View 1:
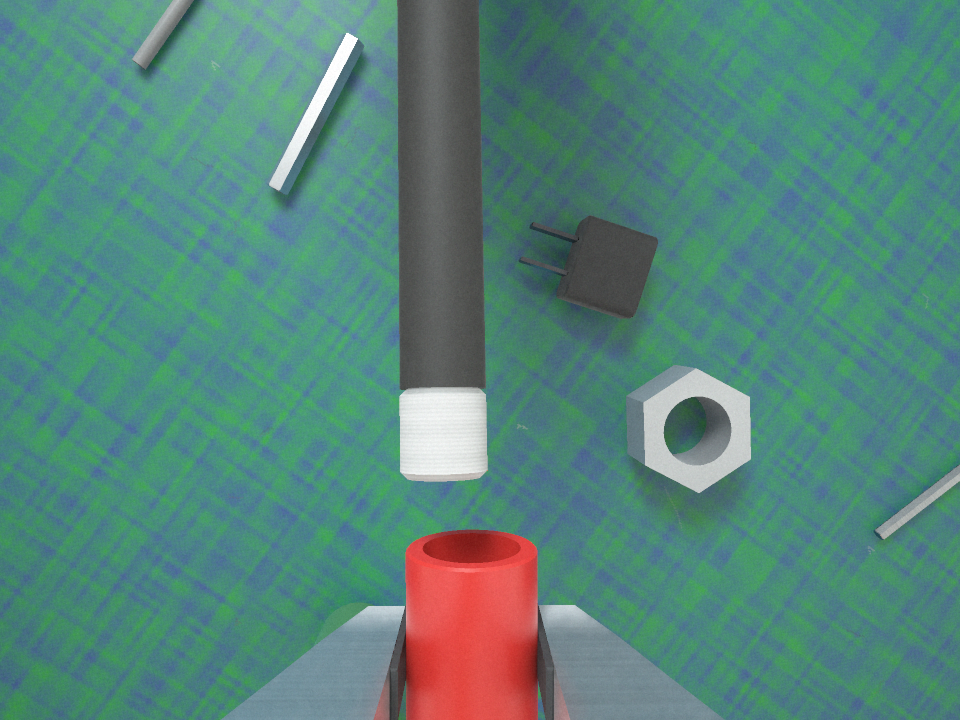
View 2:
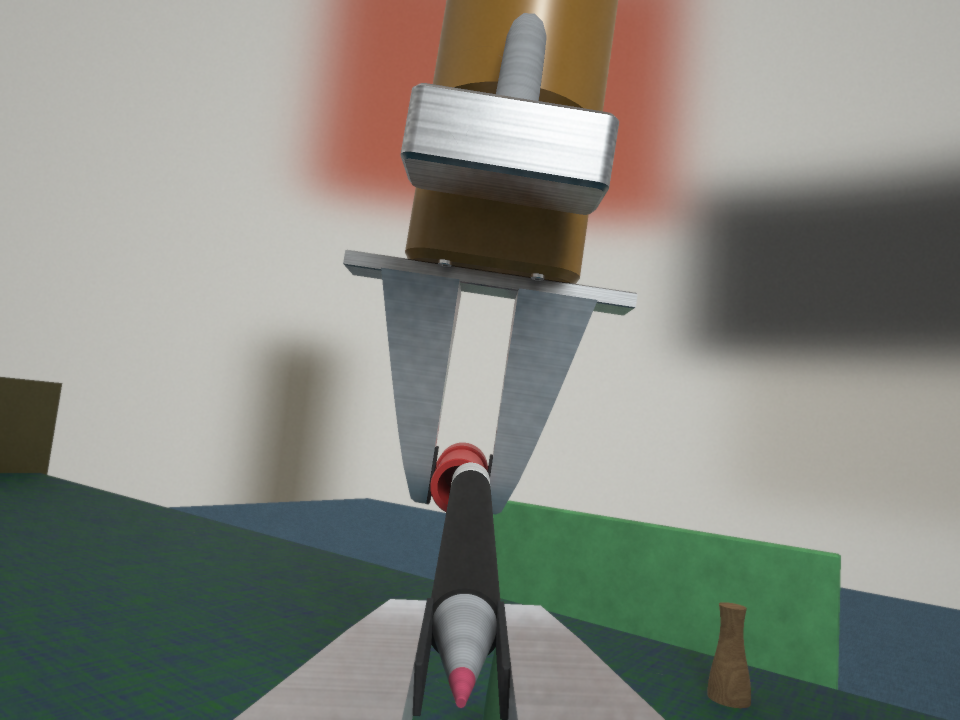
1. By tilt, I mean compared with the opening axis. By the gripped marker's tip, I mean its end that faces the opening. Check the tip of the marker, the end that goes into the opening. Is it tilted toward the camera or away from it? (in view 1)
Toward the camera

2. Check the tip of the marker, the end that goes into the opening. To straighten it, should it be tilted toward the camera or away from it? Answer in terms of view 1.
Away from it

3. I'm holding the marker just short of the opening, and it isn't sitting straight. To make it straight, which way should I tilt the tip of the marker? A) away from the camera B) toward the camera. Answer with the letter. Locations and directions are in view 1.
A

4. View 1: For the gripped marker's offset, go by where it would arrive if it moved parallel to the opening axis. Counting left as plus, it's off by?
4.0 mm

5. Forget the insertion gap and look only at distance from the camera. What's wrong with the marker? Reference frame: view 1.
Too close to the camera.
